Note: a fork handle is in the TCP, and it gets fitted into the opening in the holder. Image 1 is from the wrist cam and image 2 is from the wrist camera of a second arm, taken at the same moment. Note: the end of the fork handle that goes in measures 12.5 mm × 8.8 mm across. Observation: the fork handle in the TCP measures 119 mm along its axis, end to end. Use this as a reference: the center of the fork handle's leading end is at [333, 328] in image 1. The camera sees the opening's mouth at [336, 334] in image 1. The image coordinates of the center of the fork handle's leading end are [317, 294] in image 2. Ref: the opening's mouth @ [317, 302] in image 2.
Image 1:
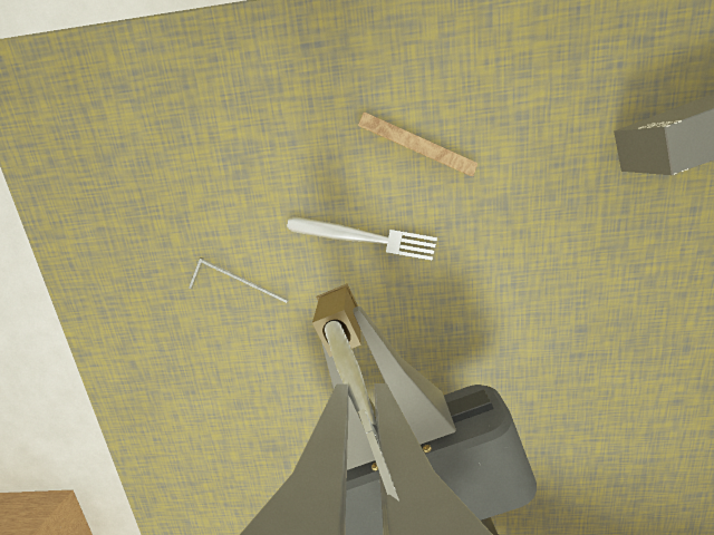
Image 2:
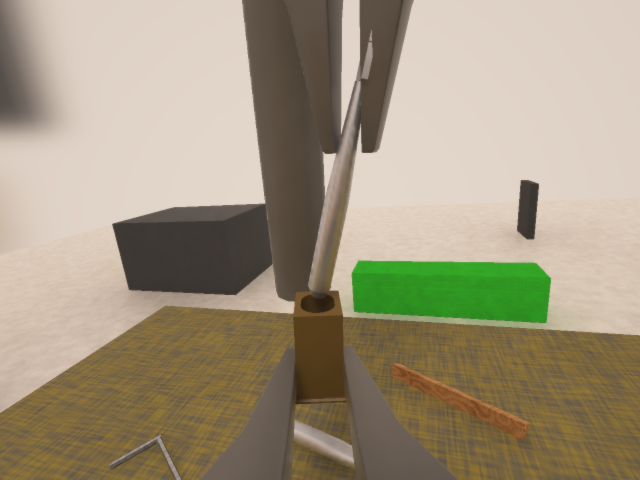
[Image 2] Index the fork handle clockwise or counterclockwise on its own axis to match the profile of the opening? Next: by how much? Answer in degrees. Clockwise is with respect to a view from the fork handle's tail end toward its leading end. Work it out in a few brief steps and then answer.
Across its leading end, its midline runs from [311, 293] to [323, 295]
Matched to the opening, that would run from [311, 293] to [323, 295]
So it's rolled about 0°
So: 0°
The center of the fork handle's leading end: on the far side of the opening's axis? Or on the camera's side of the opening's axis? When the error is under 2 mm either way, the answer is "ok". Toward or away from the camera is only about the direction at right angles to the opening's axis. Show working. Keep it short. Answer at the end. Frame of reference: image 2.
Image 2: leading end at [317, 294], opening at [317, 302]
Image 1: leading end at [333, 328], opening at [336, 334]
Let g be the gap along the axis, d the offset away from image 2's camera, and s the offset to the right in image 2
s ≈ 0.1 mm
In image 2 it looks 3.4 mm out along the axis: 0.9 g + 0.44 d = 3.4
In image 1 it looks -2.4 mm out along the axis: 0.45 g - 0.77 d - 0.45 s = -2.4
Solving: g = 1.8 mm, d = 4.1 mm
So: Far side
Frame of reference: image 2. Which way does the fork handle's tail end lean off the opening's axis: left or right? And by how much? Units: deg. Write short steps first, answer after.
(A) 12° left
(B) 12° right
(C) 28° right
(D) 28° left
Leading end at [317, 294]
50 mm back along its center line: [342, 173]
If it were straight, that would be at [313, 170]
The difference has a component of 28.4 px right
At about 2.71 px/mm, that's 28.4 / 2.71 = 10.5 mm
Its tail end leans asin(10.5 / 50) = 12° that way, so its leading end points left
So: B
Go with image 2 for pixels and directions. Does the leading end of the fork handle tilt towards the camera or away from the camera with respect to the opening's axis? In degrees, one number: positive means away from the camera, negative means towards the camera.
3
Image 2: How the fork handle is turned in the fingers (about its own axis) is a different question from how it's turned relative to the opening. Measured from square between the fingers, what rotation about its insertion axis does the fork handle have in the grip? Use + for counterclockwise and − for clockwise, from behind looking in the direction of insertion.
23°
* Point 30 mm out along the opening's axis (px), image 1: [333, 364]
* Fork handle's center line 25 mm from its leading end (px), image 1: [341, 350]
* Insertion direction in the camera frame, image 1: [0.00, -0.28, 0.96]
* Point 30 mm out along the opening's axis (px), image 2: [315, 230]
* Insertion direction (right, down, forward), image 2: [0.03, 0.96, 0.27]
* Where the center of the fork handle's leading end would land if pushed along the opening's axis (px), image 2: [317, 298]
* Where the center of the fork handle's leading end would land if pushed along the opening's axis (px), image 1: [333, 327]
